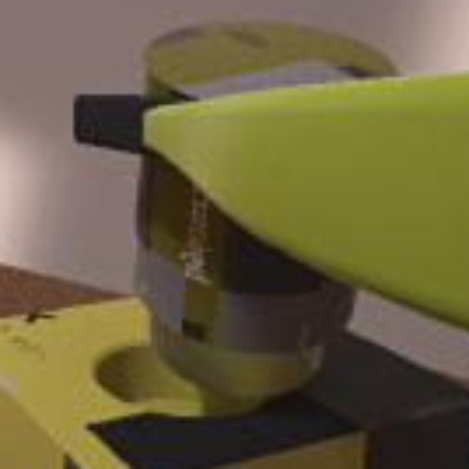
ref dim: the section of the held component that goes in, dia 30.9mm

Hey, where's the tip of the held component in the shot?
(233, 341)
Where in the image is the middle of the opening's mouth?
(179, 373)
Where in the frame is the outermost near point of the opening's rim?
(175, 412)
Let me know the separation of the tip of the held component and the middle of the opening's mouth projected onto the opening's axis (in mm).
6 mm
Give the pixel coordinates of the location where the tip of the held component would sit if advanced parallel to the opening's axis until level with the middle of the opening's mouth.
(231, 374)
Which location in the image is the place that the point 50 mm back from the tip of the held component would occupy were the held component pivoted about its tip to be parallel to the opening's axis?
(246, 74)
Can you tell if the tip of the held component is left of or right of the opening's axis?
right
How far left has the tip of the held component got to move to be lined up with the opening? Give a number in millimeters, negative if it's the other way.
9
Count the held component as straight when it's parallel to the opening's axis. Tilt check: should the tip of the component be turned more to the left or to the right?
right
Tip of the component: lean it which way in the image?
Right
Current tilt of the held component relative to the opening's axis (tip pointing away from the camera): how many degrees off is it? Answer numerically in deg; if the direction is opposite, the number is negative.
16
